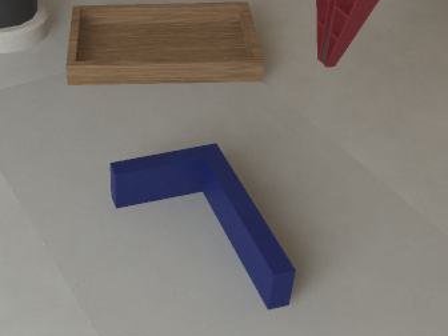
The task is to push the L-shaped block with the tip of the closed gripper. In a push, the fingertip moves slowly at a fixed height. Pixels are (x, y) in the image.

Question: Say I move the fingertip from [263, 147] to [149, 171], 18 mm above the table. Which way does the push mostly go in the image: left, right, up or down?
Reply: left

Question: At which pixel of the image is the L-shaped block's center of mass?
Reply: [211, 205]

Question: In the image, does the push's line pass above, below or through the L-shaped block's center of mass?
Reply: Above it

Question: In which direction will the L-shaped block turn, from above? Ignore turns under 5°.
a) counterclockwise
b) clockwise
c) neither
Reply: a
